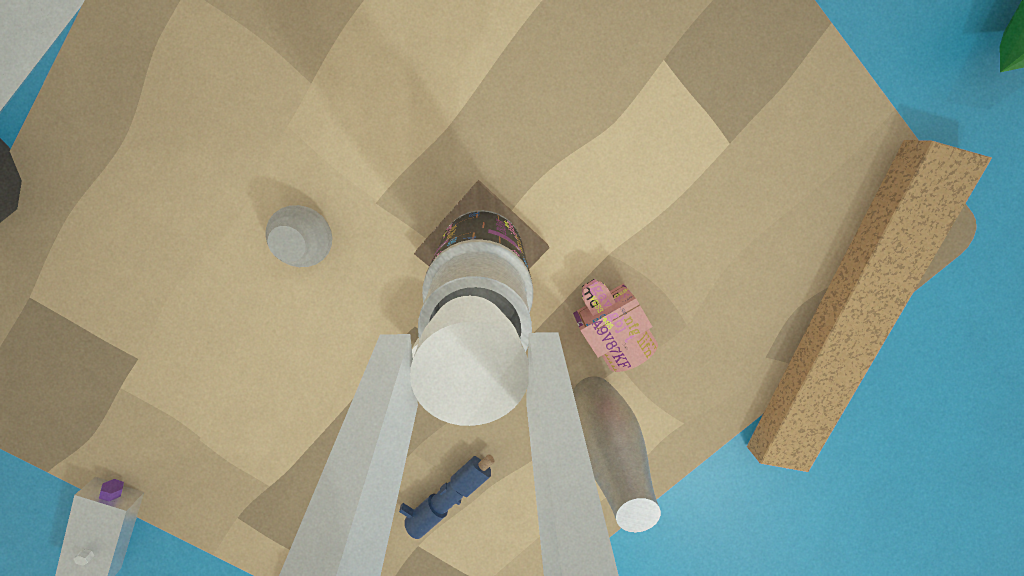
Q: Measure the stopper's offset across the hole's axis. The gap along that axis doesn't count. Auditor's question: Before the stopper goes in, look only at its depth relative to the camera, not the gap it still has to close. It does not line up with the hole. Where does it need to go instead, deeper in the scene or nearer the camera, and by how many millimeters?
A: Deeper in the scene, 0.9 mm
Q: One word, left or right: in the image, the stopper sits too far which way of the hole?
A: left
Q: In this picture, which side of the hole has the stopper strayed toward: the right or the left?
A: It has strayed toward the left.
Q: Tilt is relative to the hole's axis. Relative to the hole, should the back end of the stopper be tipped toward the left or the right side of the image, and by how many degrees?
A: Toward the left side, 4 degrees
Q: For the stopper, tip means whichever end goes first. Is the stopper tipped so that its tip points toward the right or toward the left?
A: Its tip points toward the left.
